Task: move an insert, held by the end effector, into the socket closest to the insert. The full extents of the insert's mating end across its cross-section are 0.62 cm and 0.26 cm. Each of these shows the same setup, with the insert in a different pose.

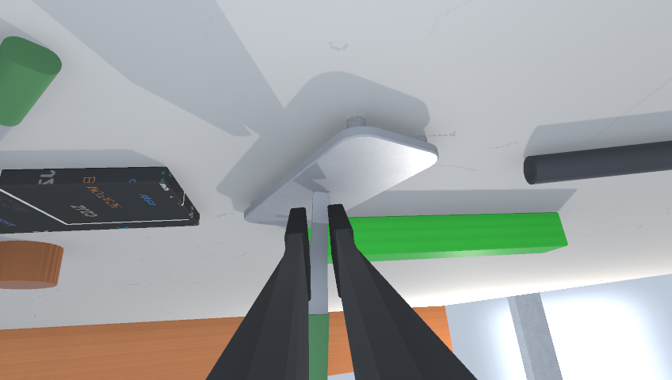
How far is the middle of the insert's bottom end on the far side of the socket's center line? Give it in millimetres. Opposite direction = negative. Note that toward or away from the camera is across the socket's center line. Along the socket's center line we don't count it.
0.0

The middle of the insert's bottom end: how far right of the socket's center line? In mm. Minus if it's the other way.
0.0

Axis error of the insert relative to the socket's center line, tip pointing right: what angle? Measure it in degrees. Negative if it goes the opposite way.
6.0

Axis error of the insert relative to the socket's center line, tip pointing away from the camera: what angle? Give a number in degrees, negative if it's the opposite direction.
-8.6

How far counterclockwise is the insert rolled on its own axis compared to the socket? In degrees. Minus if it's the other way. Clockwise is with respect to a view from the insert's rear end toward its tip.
4.9
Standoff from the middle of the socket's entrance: 0.4 mm

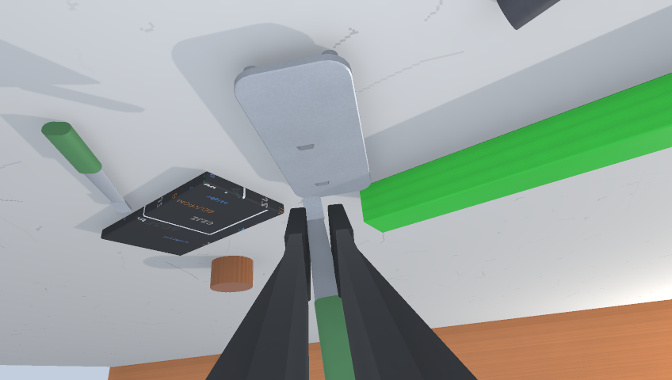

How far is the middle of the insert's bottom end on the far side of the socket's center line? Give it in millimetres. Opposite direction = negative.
6.2

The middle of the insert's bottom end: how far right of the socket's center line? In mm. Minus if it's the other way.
0.7

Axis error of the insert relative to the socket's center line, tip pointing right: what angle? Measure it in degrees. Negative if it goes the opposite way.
-4.4

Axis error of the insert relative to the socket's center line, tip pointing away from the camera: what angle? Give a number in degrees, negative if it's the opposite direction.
14.3

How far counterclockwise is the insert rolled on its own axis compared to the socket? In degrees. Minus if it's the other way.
-10.3
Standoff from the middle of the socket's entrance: 16.9 mm

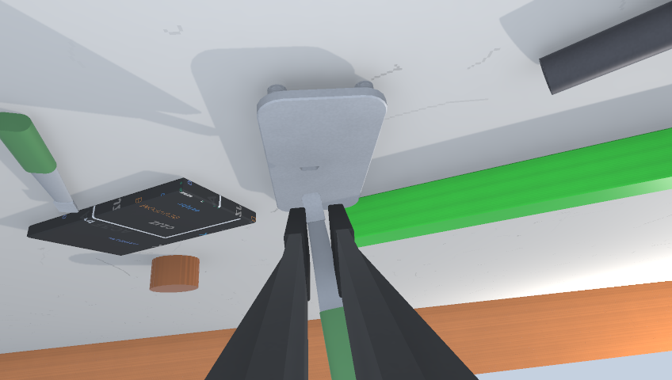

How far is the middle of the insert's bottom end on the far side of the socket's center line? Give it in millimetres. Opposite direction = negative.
5.6

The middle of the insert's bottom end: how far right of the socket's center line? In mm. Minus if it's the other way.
-0.4

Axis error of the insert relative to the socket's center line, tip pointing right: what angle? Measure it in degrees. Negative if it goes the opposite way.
-5.8

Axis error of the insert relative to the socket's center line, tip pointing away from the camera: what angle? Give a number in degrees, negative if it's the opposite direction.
2.3

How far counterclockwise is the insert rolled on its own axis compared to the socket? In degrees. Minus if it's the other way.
2.7
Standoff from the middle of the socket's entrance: 6.9 mm
